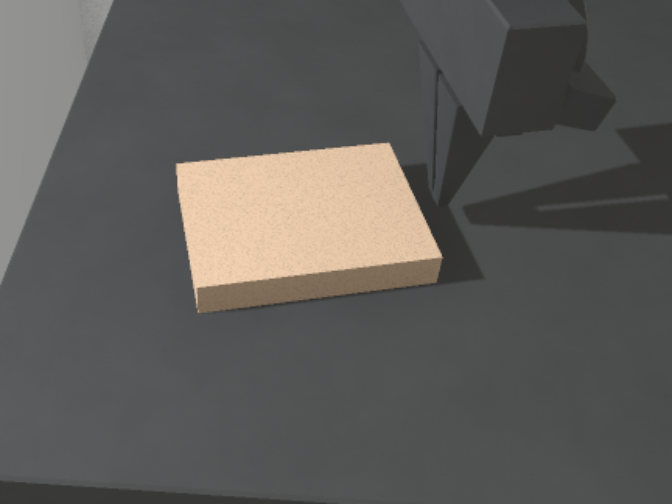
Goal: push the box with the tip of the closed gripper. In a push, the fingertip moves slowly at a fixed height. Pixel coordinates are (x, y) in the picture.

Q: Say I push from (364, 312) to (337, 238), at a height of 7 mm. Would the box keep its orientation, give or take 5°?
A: No.
